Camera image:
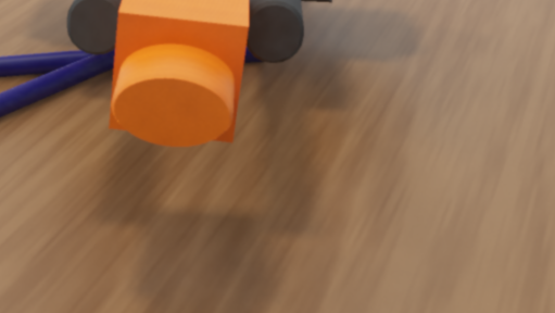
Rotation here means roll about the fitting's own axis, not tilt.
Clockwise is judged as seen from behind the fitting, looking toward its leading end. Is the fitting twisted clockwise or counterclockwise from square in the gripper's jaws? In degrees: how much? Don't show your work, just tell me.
counterclockwise, 4 degrees

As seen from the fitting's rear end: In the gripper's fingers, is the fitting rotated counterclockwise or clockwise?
counterclockwise

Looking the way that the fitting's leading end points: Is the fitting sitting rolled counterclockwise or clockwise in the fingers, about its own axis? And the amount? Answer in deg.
counterclockwise, 4 degrees
